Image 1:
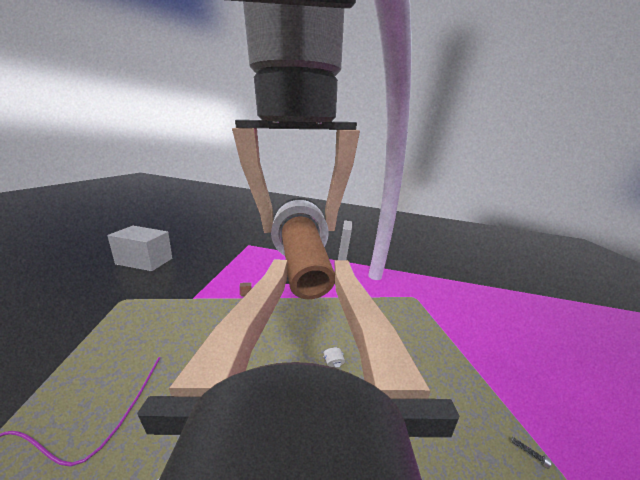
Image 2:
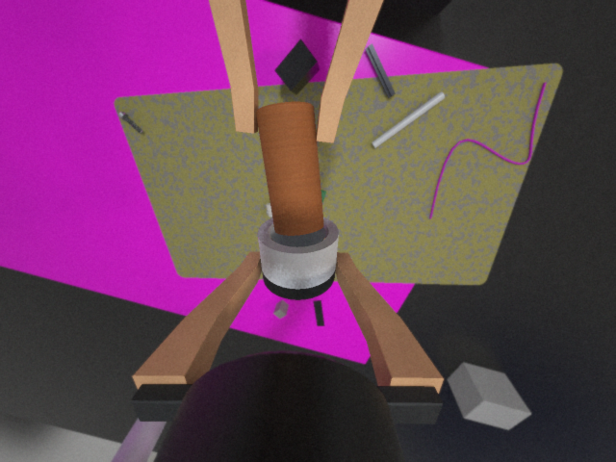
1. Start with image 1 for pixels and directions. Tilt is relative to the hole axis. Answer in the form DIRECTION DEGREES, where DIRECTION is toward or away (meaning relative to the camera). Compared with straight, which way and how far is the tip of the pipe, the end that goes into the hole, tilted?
toward 12

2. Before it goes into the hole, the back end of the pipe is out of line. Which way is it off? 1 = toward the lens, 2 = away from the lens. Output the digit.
2

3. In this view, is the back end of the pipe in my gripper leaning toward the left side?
No

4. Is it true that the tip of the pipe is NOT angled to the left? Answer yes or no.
no

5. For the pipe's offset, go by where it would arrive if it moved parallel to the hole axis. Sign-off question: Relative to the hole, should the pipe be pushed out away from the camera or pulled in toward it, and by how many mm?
Out away from the camera, 3.1 mm

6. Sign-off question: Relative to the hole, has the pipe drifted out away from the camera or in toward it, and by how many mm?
In toward the camera, 3.1 mm
